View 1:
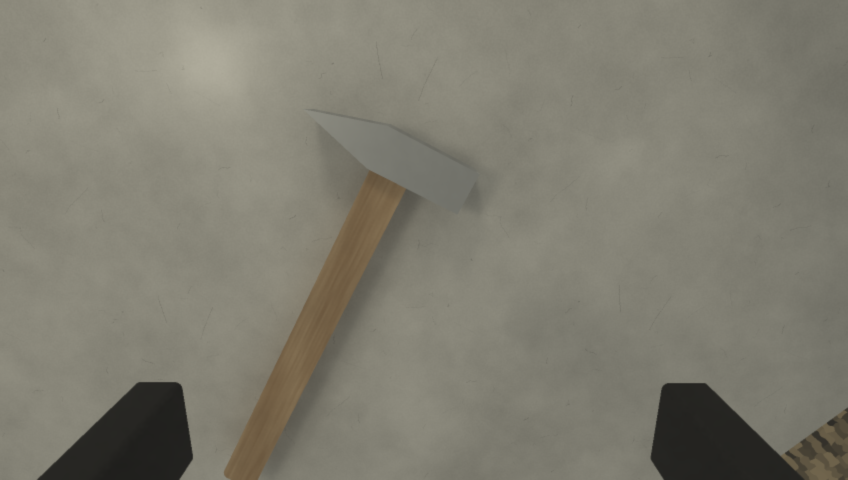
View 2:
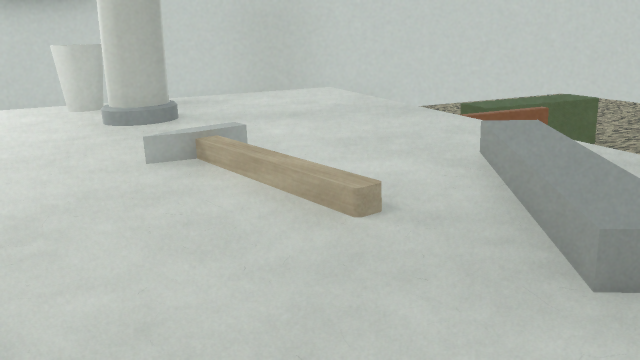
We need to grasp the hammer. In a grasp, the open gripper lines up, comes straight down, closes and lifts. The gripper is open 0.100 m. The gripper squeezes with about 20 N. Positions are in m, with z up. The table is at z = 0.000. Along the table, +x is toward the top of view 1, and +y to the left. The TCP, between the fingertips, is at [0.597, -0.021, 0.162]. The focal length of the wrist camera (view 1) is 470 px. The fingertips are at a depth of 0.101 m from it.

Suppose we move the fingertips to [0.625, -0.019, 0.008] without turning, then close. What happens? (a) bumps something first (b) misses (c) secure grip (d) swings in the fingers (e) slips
c
